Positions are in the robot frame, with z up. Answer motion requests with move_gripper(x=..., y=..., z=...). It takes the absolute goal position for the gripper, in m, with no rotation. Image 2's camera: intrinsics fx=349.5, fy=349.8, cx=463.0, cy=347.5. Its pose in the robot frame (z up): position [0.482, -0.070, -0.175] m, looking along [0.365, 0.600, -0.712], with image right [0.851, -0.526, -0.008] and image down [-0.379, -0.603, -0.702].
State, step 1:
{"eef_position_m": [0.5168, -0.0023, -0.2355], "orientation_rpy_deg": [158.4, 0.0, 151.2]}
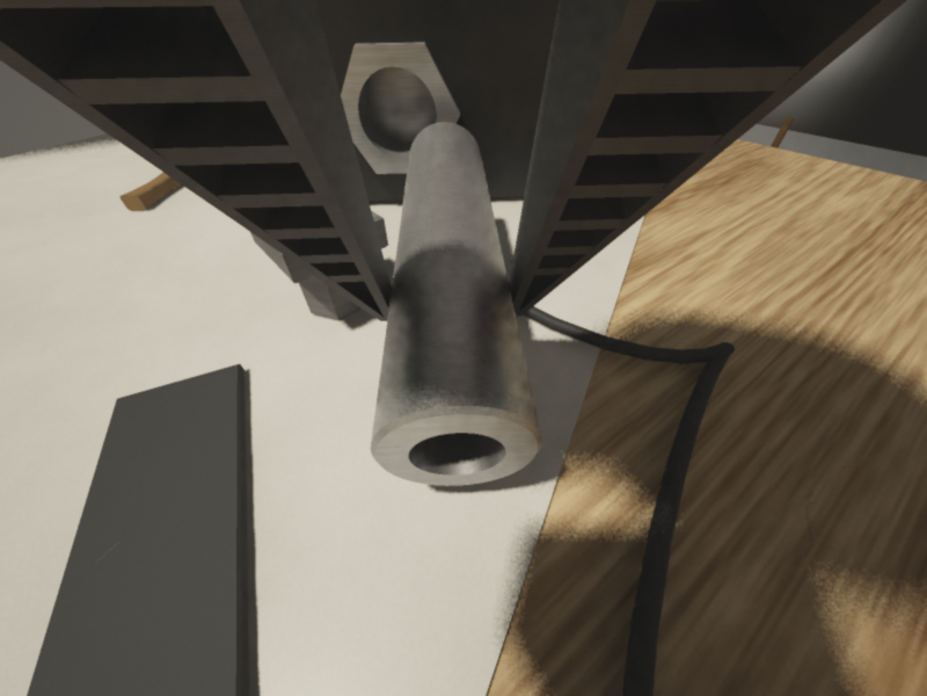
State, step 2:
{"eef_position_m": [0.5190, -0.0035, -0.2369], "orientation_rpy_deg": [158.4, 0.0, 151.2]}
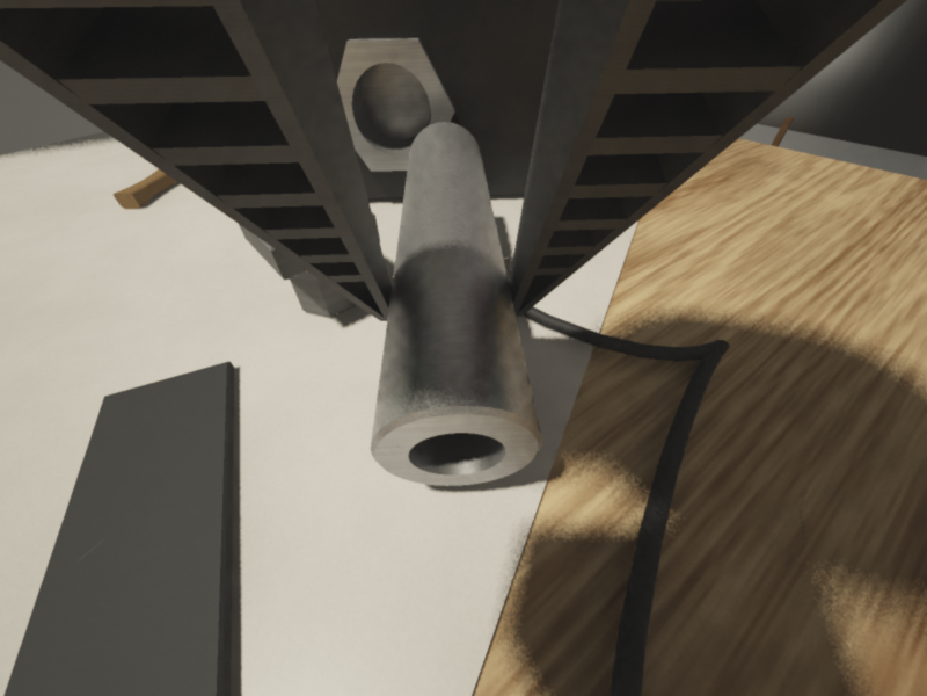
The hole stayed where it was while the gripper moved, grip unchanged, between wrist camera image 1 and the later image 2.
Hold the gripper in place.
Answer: move_gripper(x=0.5190, y=-0.0035, z=-0.2369)
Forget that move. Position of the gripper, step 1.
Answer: [0.5168, -0.0023, -0.2355]
